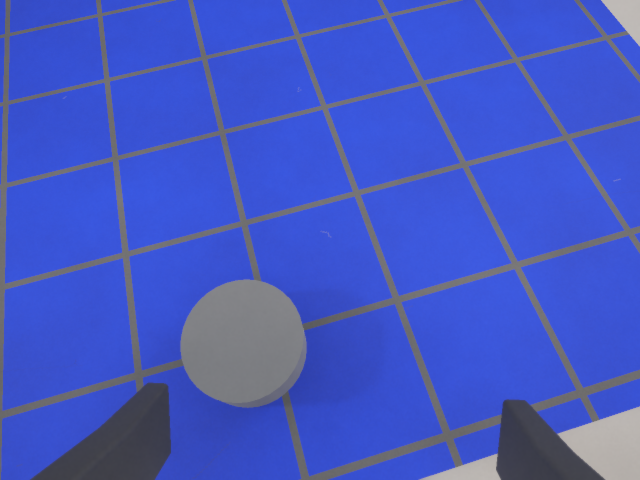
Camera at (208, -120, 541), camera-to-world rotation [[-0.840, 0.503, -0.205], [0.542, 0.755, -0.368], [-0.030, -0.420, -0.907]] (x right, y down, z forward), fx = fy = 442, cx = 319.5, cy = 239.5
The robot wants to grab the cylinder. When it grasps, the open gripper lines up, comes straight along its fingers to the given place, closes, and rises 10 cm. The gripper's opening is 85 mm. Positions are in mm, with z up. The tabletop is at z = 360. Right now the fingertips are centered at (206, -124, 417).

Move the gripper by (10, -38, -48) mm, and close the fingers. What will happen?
It's held firmly, and lifts cleanly.

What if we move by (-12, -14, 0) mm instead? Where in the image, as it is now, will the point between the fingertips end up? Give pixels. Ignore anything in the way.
(341, 356)

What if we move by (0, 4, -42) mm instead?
(338, 442)

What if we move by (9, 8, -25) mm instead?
(322, 473)

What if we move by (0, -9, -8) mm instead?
(314, 401)

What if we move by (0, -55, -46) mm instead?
(255, 305)

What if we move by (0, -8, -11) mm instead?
(315, 403)

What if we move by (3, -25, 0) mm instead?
(271, 351)
